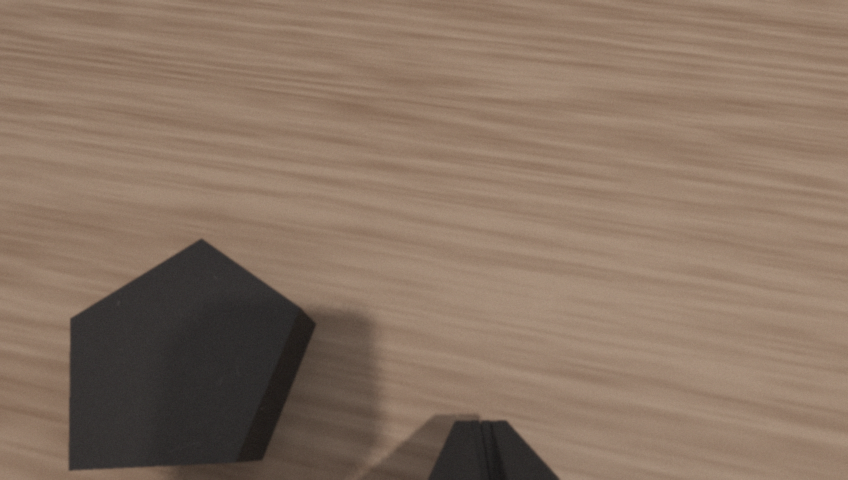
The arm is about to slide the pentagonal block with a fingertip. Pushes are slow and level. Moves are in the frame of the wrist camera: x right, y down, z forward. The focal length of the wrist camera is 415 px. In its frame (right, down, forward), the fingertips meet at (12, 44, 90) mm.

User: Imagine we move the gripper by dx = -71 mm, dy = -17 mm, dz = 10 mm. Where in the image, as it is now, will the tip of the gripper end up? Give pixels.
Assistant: (177, 351)

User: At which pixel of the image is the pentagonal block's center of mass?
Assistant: (194, 357)

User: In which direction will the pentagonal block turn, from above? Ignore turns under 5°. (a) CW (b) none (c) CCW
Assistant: b
